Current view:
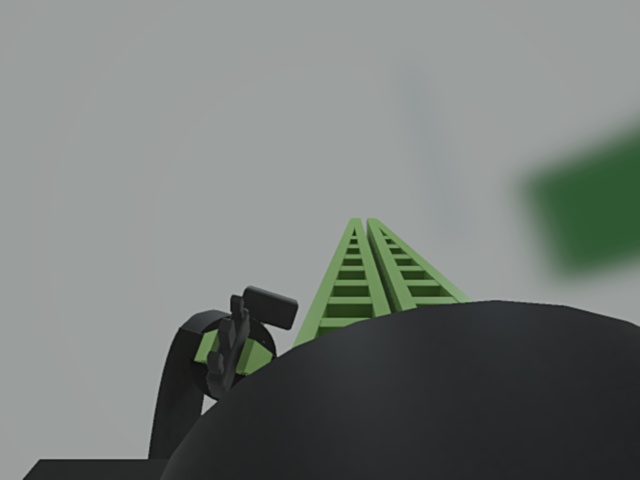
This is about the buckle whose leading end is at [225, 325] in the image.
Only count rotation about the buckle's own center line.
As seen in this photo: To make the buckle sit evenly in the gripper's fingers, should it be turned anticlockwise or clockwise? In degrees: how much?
clockwise, 0.3°

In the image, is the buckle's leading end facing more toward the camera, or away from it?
toward
